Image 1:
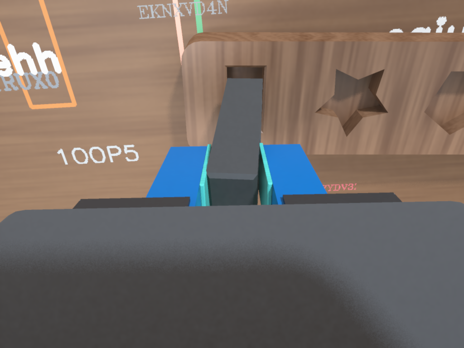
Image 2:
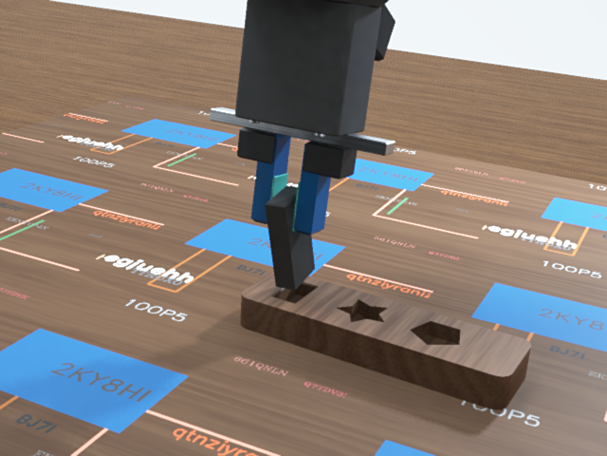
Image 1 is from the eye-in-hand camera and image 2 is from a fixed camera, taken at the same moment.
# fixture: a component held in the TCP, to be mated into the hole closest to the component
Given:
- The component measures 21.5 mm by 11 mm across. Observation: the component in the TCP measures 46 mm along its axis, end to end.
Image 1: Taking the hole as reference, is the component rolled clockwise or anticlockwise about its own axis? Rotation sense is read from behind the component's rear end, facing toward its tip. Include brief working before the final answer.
Across its tip, its midline runs from (231, 107) to (259, 107)
Matched to the hole, that would run from (231, 106) to (259, 108)
So it's rolled about 2° anticlockwise
Final answer: anticlockwise

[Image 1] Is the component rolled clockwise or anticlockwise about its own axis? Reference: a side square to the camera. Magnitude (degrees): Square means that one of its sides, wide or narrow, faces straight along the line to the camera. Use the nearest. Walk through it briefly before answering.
Across its tip, its midline runs from (231, 107) to (259, 107)
Square to the camera, that would run from (231, 105) to (259, 109)
So it's rolled about 7° anticlockwise
Final answer: anticlockwise, 7°

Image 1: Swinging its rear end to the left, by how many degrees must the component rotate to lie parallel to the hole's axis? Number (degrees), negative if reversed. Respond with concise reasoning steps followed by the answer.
Tip at (245, 107)
30 mm back along its center line: (238, 165)
If it were straight, that would be at (249, 149)
The difference has a component of 13.0 px to the left
At about 3.82 px/mm, that's 13.0 / 3.82 = 3.4 mm
Its rear end leans asin(3.4 / 30) = 7° that way, so its tip points to the right
Final answer: -7

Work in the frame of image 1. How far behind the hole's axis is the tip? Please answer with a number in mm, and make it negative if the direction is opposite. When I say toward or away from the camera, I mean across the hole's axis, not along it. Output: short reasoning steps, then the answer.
Image 1: tip at (245, 107), hole at (244, 101)
Image 2: tip at (295, 278), hole at (295, 291)
Let g be the gap along the axis, d the offset away from image 1's camera, and s the offset to the right in image 1
s ≈ -0.1 mm
In image 1 it looks 2.1 mm out along the axis: 0.34 g + 0.94 d = 2.1
In image 2 it looks 6.1 mm out along the axis: 0.9 g - 0.4 d - 0.16 s = 6.1
Solving: g = 6.7 mm, d = -0.2 mm
Final answer: -0.2

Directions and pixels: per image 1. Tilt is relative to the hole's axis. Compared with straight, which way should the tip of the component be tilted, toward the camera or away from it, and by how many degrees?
Away from the camera, 9°

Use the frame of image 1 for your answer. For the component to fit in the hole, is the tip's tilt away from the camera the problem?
No
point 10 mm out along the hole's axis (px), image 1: (246, 111)
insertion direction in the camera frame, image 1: [0.00, -0.53, 0.85]
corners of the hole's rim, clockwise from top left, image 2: (272, 296), (295, 280), (316, 286), (294, 302)
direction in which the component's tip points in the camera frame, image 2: [0.10, 0.89, 0.45]
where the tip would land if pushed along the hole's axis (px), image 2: (295, 291)
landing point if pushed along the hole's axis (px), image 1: (244, 100)
